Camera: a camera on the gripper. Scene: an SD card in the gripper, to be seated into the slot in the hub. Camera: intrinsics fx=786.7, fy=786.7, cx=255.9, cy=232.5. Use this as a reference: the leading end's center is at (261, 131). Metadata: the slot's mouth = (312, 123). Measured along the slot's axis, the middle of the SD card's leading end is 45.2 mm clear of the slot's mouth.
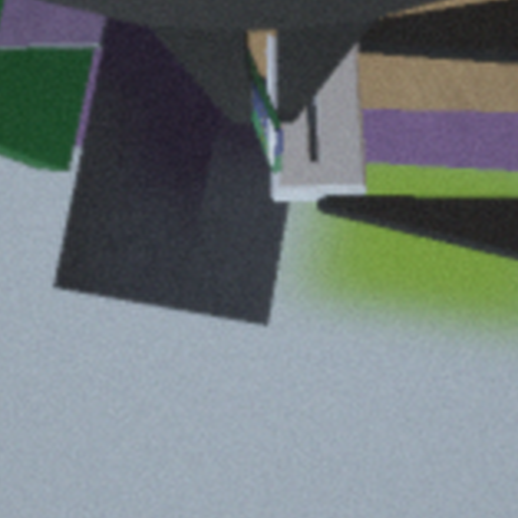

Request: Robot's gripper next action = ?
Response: Tilt the SD card's back end 3.0° to the right, pivoting on its leading end. Roll it 18.4° clockwise, as seen from its back end. Shift the SD card 13.8 mm to the right and 19.6 mm away from the viewer. Then slide it straight in.

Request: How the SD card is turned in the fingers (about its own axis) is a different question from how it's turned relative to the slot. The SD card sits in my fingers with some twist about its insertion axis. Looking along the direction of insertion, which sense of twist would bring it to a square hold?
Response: Clockwise

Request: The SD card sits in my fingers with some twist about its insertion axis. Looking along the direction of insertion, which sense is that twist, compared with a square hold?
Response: Counterclockwise
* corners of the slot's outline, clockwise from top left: (305, 86), (315, 86), (319, 161), (310, 162)
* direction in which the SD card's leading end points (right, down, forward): [0.02, 0.20, 0.98]
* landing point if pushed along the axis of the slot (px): (256, 172)
